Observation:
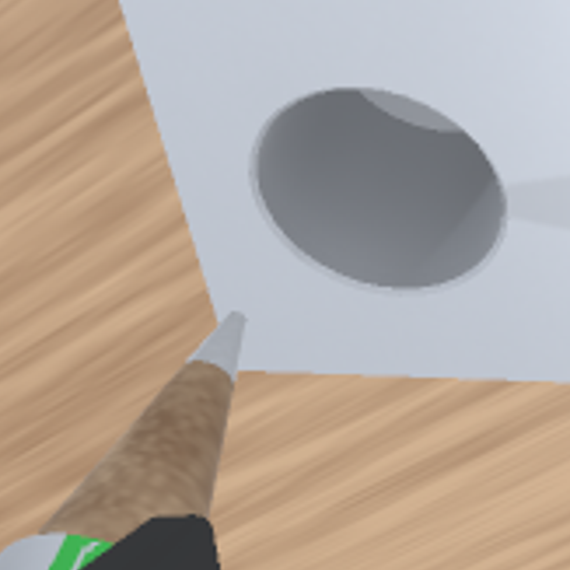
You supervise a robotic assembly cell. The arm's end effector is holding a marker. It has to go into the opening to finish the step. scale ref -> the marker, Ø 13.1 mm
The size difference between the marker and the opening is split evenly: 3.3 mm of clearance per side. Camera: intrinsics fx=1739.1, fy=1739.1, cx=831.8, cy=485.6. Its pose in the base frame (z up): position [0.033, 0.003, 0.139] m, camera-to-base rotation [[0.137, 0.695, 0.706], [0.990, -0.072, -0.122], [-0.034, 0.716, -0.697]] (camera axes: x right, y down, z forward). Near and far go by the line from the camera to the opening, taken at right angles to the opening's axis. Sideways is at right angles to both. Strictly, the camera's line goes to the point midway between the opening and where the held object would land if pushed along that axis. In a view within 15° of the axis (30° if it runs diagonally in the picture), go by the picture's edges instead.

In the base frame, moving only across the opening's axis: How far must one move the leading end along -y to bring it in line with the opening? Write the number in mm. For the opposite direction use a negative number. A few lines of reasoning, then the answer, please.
Move right ≈ 6.5 mm, along [0.58, 0.81, 0.00]
Move farther from the camera ≈ -3.4 mm, along [0.81, -0.58, 0.00]
y: 6.5 × 0.81 + -3.4 × -0.58 = 7.2 mm
=> -7.2
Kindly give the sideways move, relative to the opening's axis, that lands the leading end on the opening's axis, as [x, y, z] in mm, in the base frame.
[1.0, 7.3, 0.0]
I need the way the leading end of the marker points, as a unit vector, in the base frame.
[0.00, 0.05, -1.00]
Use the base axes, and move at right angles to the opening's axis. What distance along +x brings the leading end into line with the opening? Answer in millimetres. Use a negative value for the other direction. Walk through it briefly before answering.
Move right ≈ 6.5 mm, along [0.58, 0.81, 0.00]
Move farther from the camera ≈ -3.4 mm, along [0.81, -0.58, 0.00]
x: 6.5 × 0.58 + -3.4 × 0.81 = 1.0 mm
=> 1.0
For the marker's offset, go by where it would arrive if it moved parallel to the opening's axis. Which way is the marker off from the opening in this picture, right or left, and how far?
Left, 6.5 mm
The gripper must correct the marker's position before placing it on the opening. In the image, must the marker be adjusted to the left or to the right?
To the right
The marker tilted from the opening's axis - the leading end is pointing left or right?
right
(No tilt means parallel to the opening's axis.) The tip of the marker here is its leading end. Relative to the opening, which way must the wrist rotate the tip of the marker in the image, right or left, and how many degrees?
Left, 2 degrees
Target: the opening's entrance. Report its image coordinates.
(379, 197)
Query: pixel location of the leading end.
(237, 317)
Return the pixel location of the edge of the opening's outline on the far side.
(345, 280)
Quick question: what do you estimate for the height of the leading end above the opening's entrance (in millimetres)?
15.2 mm
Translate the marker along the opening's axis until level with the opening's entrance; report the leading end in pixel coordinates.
(288, 194)
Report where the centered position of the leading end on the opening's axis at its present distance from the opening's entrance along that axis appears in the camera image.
(335, 320)
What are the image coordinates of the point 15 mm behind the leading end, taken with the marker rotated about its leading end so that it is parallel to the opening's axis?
(177, 460)
